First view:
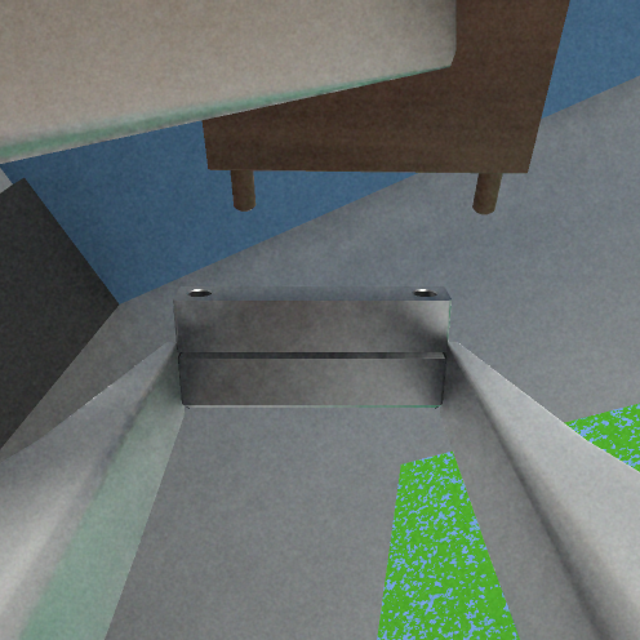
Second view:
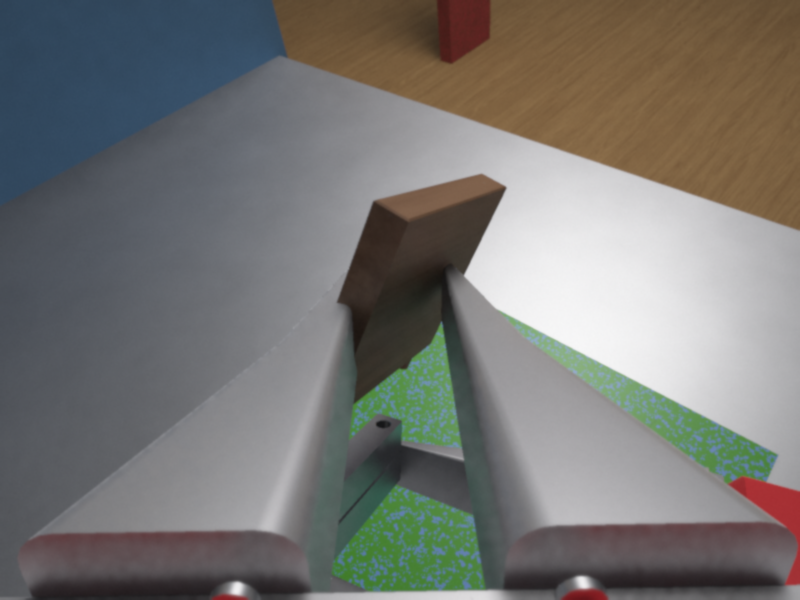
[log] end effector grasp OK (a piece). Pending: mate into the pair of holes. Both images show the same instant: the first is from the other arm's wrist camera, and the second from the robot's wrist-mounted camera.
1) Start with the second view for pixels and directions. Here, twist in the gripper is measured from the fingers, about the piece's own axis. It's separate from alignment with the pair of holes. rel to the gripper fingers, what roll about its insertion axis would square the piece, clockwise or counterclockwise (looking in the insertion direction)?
counterclockwise
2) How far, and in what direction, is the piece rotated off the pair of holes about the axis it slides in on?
2 degrees clockwise
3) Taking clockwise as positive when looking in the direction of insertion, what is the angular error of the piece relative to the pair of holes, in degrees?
2°
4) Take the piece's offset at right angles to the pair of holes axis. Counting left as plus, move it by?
5.5 mm
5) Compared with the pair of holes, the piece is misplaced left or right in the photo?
Right
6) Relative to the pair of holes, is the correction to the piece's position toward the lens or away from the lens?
Toward the lens
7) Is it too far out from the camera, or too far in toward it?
Too far out from the camera, 8.0 mm.
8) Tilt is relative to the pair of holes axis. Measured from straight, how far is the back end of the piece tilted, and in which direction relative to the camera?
12°, toward the camera
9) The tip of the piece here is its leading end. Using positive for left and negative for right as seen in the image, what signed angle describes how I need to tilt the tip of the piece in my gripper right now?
-18°
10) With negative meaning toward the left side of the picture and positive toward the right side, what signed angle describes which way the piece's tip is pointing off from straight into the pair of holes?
-18°
